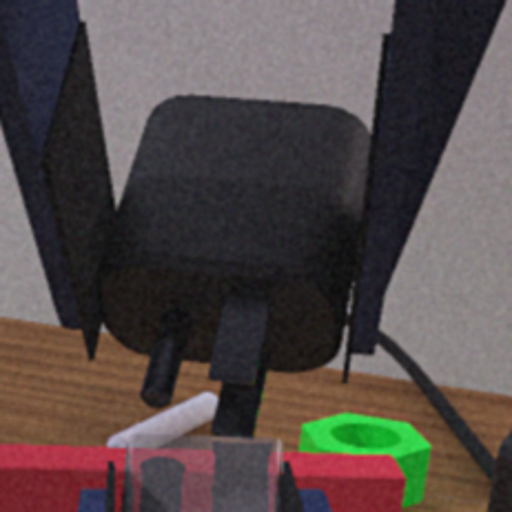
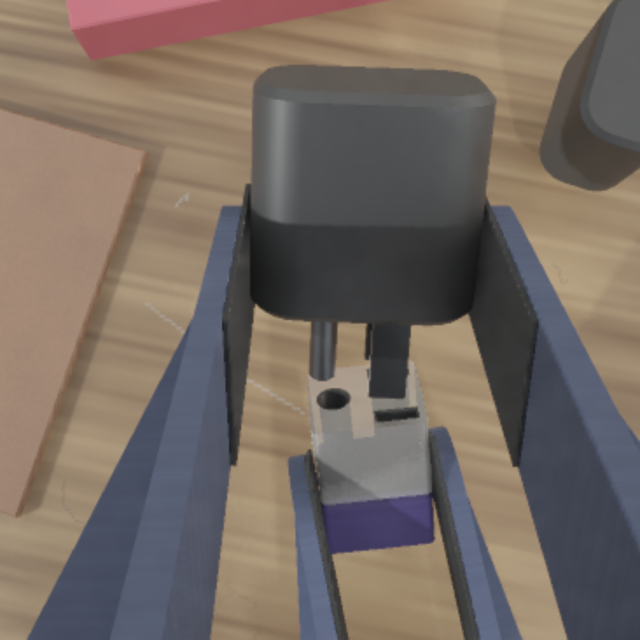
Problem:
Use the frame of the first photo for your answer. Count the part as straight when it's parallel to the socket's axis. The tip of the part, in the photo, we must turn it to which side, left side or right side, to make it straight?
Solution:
right
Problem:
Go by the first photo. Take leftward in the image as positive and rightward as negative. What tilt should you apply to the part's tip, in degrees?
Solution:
-9°
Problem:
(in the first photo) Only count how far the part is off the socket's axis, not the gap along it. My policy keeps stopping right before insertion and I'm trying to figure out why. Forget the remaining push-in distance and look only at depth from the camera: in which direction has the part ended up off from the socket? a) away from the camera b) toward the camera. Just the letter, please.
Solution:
b
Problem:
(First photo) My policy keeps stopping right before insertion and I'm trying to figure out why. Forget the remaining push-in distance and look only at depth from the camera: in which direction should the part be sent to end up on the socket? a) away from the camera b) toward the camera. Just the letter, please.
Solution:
a
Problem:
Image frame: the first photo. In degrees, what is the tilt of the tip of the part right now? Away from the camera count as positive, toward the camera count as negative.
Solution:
-5°
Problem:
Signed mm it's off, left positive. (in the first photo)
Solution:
1.7 mm
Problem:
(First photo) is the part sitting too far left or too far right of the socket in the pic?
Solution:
too far left
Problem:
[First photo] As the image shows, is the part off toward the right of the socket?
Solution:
No
